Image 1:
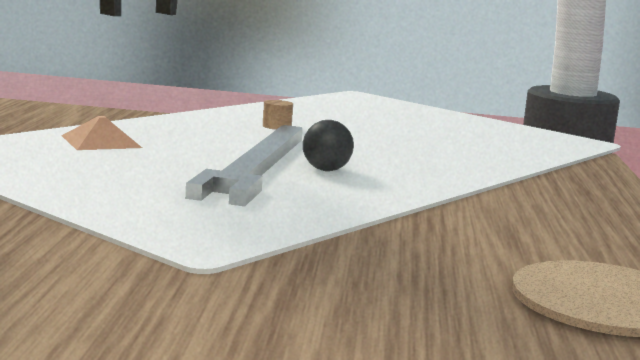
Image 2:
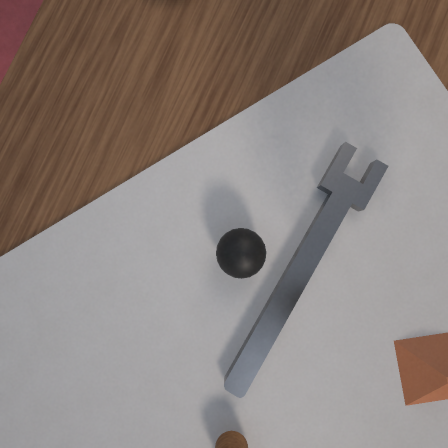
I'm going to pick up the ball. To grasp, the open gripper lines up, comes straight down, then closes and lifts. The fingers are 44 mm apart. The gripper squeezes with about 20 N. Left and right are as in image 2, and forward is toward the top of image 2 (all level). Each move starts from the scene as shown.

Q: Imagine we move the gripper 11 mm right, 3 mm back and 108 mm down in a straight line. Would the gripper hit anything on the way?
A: Yes

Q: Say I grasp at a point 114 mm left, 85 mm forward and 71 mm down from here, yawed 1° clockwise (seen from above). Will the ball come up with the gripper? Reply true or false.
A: true

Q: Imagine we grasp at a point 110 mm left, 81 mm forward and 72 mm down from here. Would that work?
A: Yes

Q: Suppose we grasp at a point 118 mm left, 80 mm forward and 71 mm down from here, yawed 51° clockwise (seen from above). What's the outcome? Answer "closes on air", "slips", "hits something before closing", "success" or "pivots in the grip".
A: success

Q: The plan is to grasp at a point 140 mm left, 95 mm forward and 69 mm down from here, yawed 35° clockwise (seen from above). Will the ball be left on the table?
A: Yes.

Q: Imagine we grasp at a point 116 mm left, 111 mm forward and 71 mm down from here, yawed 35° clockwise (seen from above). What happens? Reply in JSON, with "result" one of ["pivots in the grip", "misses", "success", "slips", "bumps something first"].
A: {"result": "slips"}
